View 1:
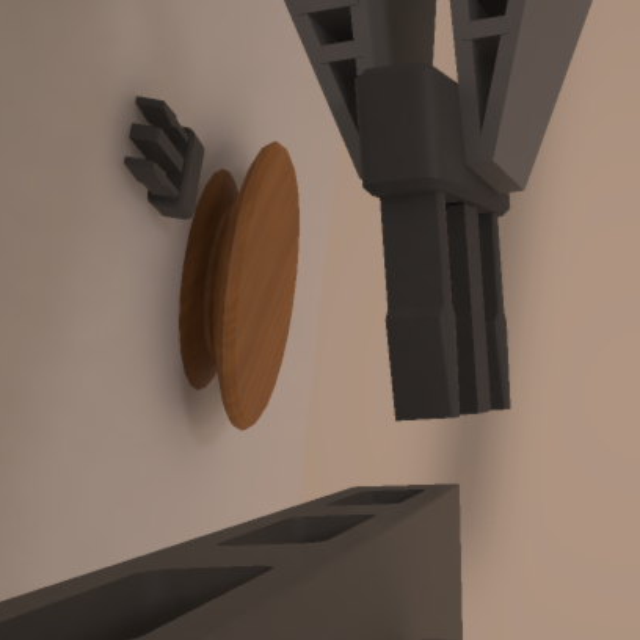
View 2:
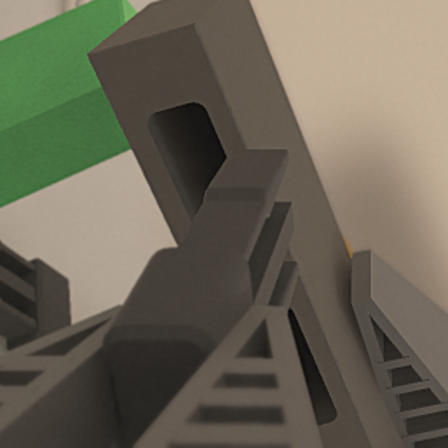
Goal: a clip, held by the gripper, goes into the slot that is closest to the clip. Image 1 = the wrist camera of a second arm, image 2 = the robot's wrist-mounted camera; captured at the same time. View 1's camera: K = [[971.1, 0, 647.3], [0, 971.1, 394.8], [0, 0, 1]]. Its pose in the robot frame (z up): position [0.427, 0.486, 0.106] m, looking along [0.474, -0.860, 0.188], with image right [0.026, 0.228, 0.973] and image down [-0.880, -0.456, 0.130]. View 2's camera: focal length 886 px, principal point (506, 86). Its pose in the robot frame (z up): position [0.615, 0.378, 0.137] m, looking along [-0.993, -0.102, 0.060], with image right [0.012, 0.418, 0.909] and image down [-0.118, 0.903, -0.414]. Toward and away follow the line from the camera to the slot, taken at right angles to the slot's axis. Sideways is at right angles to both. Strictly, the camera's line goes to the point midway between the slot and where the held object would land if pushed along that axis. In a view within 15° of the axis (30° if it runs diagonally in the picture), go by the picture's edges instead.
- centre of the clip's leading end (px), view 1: (457, 414)
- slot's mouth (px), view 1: (379, 496)
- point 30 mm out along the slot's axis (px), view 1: (375, 277)
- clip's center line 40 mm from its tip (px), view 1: (436, 114)
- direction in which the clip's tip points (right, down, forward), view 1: [0.06, 1.00, 0.03]
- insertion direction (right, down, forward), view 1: [0.02, 1.00, -0.02]
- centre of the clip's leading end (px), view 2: (266, 214)
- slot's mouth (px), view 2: (204, 179)
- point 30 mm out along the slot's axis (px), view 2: (139, 288)
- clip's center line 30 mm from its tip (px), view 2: (207, 355)
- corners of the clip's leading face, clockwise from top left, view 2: (231, 149), (288, 149), (299, 274), (245, 274)
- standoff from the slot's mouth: 11.0 mm
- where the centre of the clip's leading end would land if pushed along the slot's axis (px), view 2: (280, 180)
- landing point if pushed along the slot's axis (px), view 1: (458, 496)
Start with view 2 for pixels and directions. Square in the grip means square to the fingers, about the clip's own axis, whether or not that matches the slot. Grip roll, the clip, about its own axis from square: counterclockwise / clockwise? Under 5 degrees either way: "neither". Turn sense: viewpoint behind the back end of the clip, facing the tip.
neither
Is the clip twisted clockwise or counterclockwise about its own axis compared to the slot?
clockwise
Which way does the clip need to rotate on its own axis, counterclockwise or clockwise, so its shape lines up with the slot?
counterclockwise
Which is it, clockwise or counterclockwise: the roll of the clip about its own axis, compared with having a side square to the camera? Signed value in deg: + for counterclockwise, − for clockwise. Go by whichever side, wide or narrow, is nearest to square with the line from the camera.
+23.9
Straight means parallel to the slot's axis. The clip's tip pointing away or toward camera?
toward
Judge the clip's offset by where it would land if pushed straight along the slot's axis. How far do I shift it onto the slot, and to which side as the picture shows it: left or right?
10.4 mm to the left
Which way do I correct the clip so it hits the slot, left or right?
left
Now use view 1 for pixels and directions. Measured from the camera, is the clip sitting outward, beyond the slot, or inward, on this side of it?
Inward
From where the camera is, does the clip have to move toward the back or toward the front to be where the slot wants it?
back
